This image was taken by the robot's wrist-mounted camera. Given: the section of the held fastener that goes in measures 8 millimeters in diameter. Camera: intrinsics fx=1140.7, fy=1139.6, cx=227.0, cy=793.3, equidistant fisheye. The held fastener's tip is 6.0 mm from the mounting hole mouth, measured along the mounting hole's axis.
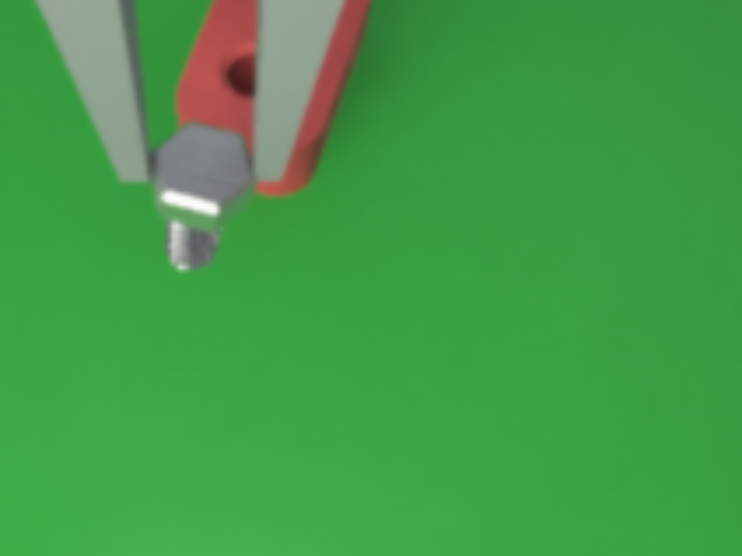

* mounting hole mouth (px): (255, 70)
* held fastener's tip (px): (191, 247)
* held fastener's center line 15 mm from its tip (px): (197, 208)
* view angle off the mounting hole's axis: 30°
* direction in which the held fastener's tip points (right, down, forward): [-0.08, -0.09, 0.99]
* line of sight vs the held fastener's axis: 23°
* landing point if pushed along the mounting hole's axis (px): (192, 261)
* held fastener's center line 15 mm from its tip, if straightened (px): (187, 210)
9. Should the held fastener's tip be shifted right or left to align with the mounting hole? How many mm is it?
10 mm right
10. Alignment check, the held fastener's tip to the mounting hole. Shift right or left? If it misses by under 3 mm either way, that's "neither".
right
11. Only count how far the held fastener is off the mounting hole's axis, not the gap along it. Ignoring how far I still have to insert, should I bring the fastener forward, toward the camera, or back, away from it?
I should bring it back.
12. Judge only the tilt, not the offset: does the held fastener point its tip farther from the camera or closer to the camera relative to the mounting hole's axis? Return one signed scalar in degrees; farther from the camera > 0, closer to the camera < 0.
-1
